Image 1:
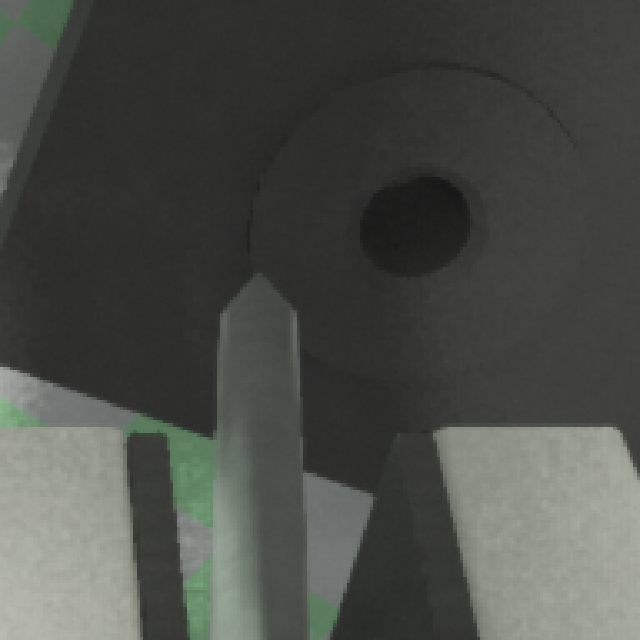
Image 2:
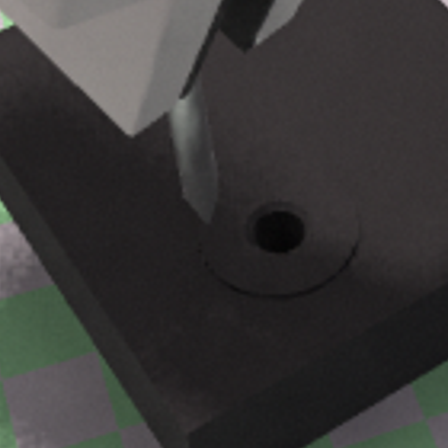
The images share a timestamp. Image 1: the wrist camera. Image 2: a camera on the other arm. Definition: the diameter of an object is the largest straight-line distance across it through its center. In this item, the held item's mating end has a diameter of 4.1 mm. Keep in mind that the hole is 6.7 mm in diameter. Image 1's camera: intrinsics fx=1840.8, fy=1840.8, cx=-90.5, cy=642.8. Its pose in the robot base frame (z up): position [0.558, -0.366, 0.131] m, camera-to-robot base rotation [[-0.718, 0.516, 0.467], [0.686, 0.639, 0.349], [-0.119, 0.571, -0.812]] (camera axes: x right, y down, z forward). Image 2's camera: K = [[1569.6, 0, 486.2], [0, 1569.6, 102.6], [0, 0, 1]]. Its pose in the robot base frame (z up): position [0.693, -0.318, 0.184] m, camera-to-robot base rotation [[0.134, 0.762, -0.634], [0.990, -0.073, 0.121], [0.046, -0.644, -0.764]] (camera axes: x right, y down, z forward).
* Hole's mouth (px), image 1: [416, 232]
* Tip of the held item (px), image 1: [258, 278]
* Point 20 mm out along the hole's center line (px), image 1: [456, 380]
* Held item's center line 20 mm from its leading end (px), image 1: [258, 451]
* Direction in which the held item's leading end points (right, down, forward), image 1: [0.15, -0.57, 0.80]
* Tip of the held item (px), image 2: [207, 221]
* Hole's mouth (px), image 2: [278, 227]
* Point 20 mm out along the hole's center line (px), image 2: [269, 128]
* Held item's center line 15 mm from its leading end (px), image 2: [193, 145]
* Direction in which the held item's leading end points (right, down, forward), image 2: [-0.03, 0.62, 0.78]
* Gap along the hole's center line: 11.3 mm
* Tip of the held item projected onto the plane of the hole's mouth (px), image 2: [215, 275]
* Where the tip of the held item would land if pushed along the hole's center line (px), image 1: [251, 203]
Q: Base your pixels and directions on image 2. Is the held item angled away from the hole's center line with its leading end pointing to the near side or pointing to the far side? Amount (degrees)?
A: Far side, 2°
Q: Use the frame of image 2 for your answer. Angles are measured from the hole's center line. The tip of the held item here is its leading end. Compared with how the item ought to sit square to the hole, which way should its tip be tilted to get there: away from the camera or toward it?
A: Toward it
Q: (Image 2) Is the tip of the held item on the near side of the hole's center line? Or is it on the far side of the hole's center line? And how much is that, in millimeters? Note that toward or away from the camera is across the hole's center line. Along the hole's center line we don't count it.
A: Near side, 5.9 mm
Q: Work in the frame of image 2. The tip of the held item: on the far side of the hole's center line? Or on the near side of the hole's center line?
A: Near side
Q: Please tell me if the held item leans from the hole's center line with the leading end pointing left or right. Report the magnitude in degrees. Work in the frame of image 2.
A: Right, 1°
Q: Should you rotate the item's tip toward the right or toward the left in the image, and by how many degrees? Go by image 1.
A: Toward the left, 2°
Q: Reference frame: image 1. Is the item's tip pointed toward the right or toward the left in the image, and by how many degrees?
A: Toward the right, 2°
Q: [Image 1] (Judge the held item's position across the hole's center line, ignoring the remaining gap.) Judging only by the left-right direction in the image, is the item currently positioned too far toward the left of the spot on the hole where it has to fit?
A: Yes
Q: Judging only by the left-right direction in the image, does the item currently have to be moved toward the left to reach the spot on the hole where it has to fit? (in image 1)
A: No
